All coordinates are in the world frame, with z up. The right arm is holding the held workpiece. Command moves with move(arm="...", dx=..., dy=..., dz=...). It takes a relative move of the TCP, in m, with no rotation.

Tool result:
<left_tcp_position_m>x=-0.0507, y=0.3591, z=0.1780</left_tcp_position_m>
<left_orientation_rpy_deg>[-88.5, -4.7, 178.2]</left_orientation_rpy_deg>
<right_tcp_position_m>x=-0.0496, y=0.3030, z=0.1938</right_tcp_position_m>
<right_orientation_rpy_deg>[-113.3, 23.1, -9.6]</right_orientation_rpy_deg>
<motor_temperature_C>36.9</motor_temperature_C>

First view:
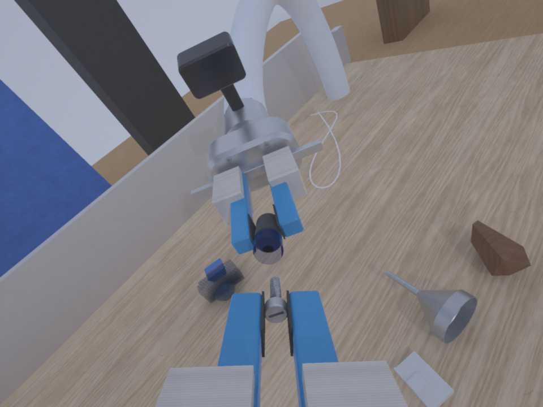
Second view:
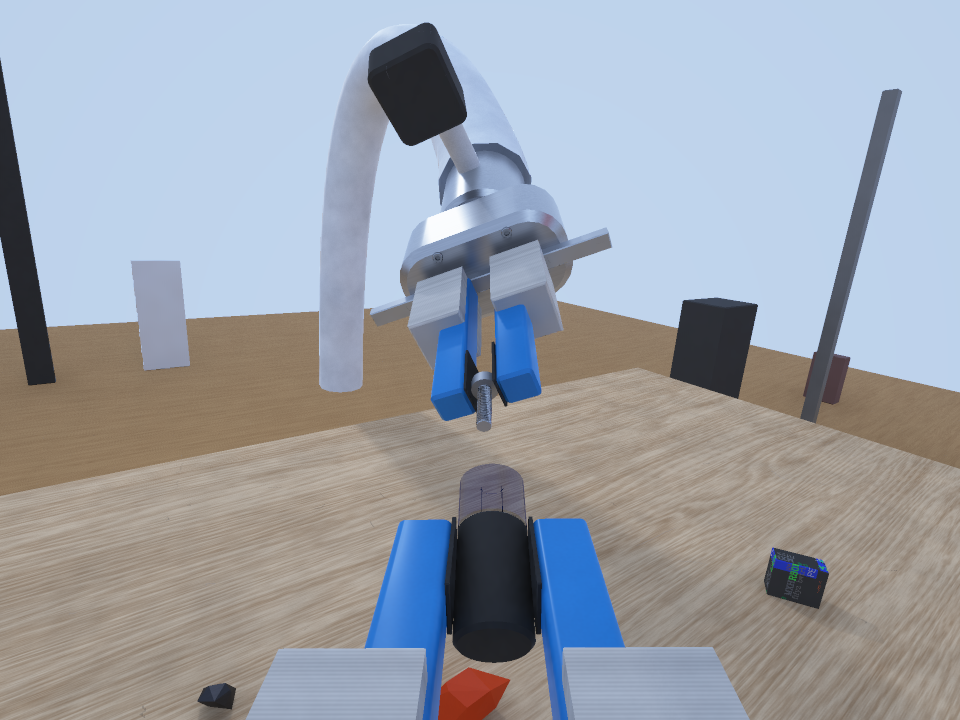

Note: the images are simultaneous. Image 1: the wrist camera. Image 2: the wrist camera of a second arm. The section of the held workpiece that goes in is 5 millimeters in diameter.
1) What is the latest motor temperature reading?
36.9 C
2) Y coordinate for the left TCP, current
0.3591 m
